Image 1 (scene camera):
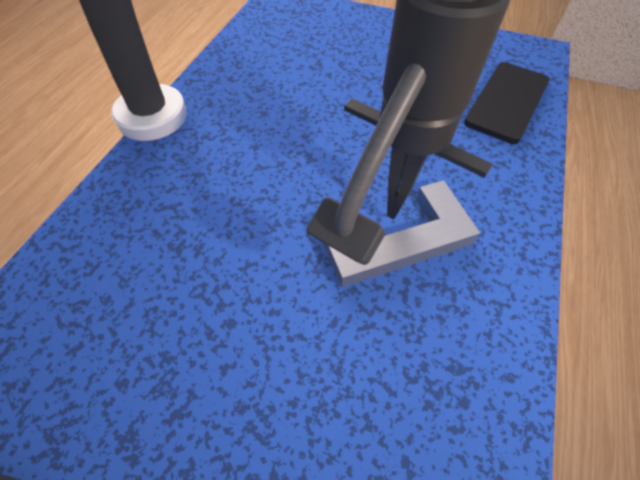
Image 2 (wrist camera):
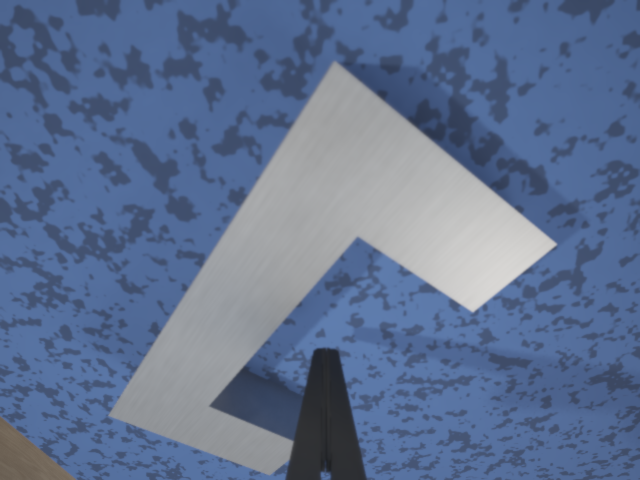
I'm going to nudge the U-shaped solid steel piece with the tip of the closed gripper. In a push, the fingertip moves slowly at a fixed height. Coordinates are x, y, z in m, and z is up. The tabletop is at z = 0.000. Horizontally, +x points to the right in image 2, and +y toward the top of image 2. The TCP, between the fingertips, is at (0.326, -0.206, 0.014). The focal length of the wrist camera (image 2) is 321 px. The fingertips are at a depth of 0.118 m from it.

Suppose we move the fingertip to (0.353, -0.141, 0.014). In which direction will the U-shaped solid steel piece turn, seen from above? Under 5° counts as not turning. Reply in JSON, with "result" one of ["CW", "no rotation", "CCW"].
{"result": "CCW"}

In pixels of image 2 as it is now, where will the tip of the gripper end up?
(429, 180)

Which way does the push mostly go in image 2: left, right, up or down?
up

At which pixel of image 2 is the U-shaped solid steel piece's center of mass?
(272, 312)

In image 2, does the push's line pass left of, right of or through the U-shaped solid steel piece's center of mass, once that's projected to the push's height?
Right of it

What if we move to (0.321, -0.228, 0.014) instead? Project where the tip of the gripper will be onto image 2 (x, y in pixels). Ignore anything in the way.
(311, 391)

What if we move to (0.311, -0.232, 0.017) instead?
(288, 404)

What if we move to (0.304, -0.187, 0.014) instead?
(262, 312)

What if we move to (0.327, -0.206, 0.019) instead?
(327, 363)
